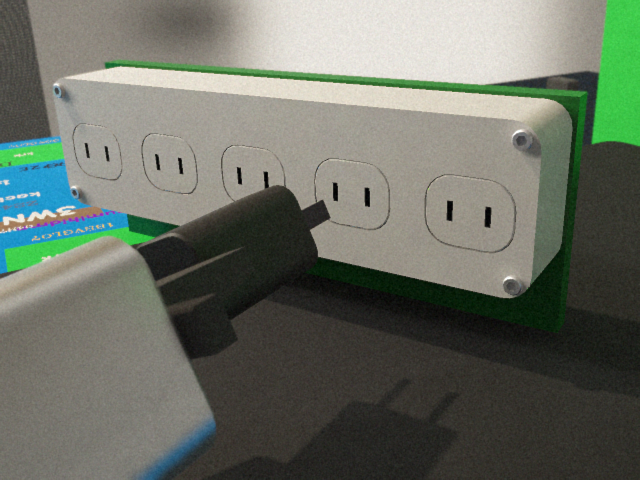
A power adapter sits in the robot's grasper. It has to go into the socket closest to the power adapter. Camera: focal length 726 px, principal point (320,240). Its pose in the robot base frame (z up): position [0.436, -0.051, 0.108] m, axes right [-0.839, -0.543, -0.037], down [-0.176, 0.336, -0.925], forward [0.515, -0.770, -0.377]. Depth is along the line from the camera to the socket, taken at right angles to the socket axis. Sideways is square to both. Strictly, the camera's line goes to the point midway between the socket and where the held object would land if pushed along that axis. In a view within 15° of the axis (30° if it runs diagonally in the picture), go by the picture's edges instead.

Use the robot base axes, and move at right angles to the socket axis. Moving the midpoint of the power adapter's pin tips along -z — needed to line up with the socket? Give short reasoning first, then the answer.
Move toward the bottom of the picture ≈ 0.9 mm, along [-0.55, 0.00, -0.84]
Move to the far side ≈ 1.0 mm, along [0.84, 0.00, -0.55]
z: 0.9 × -0.84 + 1.0 × -0.55 = -1.3 mm
=> yes

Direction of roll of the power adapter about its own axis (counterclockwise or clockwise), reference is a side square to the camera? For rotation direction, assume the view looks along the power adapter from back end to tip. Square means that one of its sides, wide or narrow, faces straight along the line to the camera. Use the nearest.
clockwise

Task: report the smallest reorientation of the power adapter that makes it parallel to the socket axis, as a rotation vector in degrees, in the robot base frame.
[0, 0, 1]

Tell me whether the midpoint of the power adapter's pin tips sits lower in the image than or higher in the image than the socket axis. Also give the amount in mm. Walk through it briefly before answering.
Tip at (310,214), socket at (351,194)
Gap along the axis ≈ 25.6 mm
Pushed straight in, it lands at (352,191)
Its miss has a component of 2.5 px toward the top of the picture
Scale that way ≈ 2.91 px/mm
Offset = 2.5 / 2.91 = 0.9 mm
=> 0.9 mm higher

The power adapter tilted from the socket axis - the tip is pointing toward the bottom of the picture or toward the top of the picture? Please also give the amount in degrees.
0 degrees

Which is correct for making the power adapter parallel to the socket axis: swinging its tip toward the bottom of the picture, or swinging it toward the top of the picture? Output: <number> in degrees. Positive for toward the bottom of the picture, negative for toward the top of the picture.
0

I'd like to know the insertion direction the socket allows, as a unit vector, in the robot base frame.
[0.00, -1.00, 0.00]

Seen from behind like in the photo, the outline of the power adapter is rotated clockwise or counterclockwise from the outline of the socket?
counterclockwise

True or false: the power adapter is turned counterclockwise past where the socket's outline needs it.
True

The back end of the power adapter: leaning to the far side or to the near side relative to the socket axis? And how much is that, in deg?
1 degree to the far side

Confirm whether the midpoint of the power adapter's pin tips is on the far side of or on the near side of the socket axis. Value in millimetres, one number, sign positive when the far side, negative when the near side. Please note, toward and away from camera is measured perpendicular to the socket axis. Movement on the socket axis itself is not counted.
-1.0

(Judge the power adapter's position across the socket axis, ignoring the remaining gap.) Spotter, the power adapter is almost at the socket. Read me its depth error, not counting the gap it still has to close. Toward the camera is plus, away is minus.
+1.0 mm

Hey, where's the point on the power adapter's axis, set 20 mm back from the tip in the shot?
(272,234)

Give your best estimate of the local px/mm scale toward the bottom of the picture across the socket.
2.9

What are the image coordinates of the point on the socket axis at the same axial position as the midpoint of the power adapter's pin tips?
(310,217)

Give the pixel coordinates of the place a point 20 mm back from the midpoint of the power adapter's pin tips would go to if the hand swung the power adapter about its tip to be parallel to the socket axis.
(273,234)
